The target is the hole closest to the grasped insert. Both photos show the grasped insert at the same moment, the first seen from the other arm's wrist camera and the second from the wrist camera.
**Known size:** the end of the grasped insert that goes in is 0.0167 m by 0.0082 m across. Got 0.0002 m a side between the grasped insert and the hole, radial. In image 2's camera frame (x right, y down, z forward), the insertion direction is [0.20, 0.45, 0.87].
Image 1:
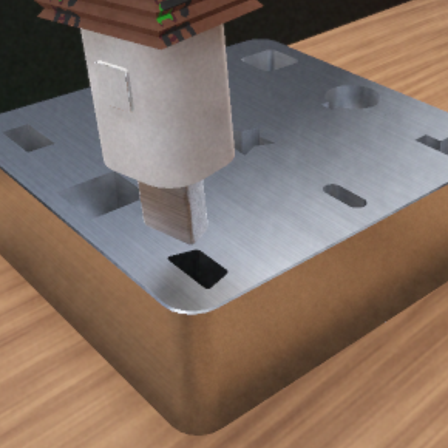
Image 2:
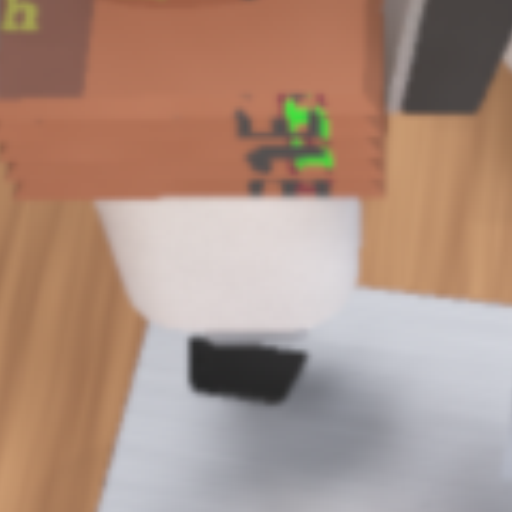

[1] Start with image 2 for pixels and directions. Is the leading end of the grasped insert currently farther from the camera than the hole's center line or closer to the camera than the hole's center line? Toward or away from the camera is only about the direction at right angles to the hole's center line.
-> farther
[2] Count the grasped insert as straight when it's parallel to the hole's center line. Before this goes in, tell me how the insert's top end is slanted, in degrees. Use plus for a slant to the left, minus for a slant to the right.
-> -3°
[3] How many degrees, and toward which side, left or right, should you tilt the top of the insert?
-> 3 degrees, left
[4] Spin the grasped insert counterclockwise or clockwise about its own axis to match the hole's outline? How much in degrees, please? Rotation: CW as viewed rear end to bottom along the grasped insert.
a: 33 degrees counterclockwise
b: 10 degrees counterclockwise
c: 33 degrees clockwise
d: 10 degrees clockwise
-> d
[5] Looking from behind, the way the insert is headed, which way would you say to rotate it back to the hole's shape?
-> Clockwise.
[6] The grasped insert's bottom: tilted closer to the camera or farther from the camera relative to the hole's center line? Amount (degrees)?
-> closer, 1 degree
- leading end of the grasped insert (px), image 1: (179, 227)
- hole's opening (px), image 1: (199, 266)
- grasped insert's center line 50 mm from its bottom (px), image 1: (152, 29)
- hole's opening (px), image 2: (242, 371)
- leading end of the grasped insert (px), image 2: (258, 317)
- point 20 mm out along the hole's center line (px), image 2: (216, 306)
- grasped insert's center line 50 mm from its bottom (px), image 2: (210, 97)
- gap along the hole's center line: 11.3 mm
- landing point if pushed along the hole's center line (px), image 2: (270, 353)
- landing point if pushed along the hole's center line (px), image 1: (181, 265)
